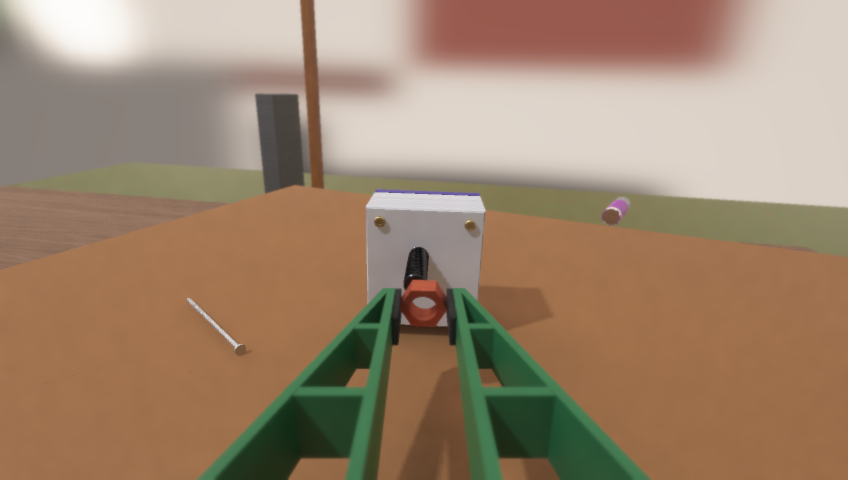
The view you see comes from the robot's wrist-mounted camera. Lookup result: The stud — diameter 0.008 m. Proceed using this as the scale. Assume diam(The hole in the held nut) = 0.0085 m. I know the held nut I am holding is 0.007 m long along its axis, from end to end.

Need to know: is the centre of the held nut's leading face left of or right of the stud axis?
Right
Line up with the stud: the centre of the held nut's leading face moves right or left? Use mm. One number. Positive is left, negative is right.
3.6
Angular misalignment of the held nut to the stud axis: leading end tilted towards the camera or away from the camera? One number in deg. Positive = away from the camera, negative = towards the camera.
-4
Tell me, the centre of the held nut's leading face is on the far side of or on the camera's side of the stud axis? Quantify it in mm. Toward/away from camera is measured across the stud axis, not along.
1.3 mm to the far side
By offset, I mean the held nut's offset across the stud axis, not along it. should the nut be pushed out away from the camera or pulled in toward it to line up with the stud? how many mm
pulled in toward the camera, 1.3 mm
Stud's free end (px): (414, 285)
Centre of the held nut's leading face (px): (424, 297)
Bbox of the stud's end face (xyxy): [403, 274, 426, 295]
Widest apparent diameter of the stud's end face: 23 px
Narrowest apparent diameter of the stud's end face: 21 px
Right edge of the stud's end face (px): (426, 286)
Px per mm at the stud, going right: 3.0
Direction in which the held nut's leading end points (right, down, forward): [0.07, -0.40, 0.92]
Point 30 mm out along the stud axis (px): (408, 335)
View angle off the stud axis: 26°
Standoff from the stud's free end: 5.2 mm
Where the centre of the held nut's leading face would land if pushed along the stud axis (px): (425, 290)
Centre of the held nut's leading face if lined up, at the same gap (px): (413, 292)
